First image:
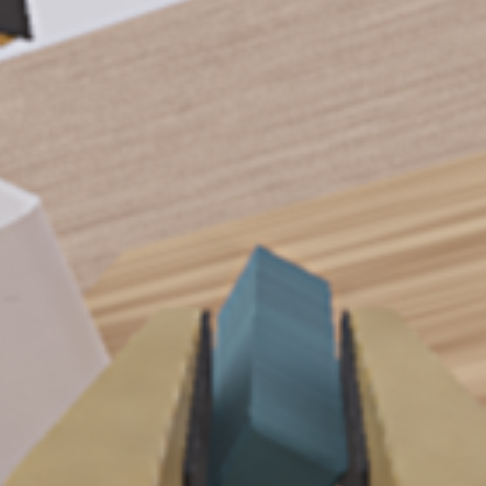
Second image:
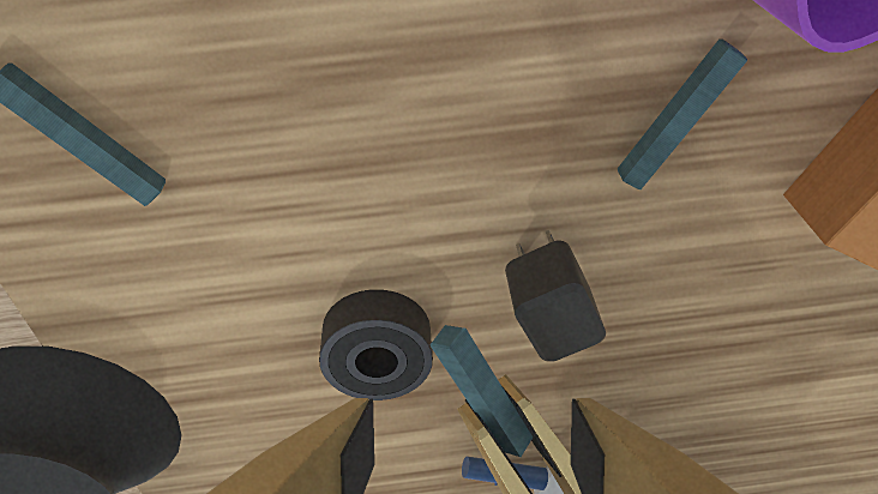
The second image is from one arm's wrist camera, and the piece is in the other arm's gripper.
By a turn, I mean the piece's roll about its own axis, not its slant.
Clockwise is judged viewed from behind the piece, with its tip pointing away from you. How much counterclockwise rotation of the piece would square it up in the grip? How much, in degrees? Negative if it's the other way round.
+28
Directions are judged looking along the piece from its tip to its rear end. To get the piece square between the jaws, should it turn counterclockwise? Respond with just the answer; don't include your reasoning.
no
